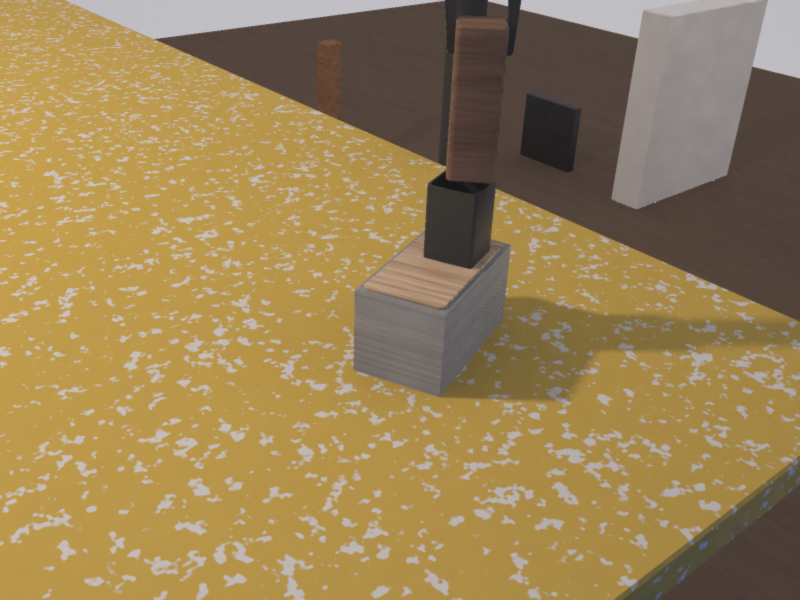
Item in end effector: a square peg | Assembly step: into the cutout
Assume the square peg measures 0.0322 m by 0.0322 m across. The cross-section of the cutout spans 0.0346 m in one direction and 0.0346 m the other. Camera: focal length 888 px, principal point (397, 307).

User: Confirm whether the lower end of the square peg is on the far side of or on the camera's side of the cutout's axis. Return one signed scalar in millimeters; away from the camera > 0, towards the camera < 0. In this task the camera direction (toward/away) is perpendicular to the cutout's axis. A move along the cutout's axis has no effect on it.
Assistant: 0.9
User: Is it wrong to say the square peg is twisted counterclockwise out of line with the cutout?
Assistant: No
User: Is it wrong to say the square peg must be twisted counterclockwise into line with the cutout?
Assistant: Yes
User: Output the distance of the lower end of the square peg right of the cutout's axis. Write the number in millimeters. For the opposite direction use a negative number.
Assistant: 4.6
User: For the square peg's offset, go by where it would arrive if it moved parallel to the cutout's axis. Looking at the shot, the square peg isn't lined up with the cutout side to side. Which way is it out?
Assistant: Right
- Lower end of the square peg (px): (469, 174)
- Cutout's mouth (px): (462, 181)
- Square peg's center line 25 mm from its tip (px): (472, 138)
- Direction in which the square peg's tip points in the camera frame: [-0.04, 0.87, 0.50]
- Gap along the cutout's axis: 5.0 mm
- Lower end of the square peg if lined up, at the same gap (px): (462, 174)
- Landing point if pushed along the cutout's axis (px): (469, 181)
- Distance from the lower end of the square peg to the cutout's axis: 4.7 mm
